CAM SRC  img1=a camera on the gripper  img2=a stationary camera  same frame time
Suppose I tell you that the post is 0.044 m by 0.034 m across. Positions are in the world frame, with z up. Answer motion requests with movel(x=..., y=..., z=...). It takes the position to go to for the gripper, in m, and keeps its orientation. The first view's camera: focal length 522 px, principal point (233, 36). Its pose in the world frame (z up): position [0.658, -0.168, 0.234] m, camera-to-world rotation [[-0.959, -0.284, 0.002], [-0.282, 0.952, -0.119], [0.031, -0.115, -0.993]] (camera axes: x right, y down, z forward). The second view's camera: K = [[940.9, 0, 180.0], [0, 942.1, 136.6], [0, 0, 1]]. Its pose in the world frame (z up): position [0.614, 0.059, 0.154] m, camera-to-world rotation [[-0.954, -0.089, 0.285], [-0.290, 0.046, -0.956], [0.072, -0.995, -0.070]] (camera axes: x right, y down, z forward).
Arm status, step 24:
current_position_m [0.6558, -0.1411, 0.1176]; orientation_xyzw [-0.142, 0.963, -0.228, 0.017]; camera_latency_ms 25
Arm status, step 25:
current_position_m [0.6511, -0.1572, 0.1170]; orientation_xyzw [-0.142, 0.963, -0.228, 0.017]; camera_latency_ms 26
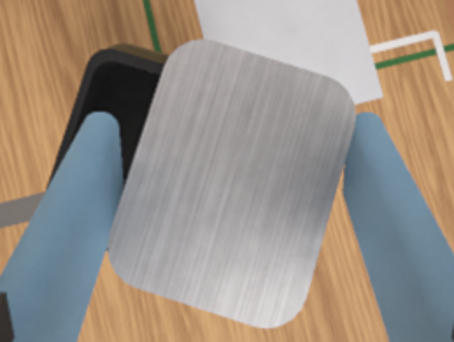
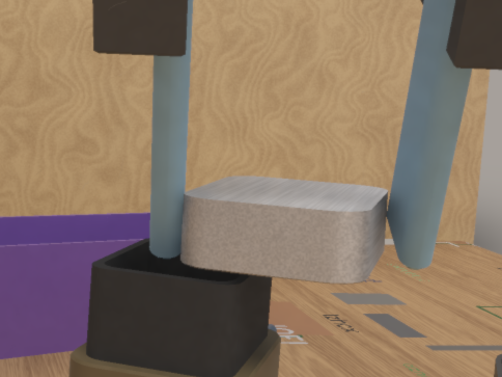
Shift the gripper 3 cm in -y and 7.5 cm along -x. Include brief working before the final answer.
Now at [0.6511, -0.1572, 0.1170]
Move by [-0.0750, -0.0300, 0.0000]
x: 0.6511 - 0.0750 = 0.5761
y: -0.1572 - 0.0300 = -0.1872
z: 0.1170 + 0.0000 = 0.1170
So: movel(x=0.5761, y=-0.1872, z=0.1170)
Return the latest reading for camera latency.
26 ms
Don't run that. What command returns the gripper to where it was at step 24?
movel(x=0.6558, y=-0.1411, z=0.1176)
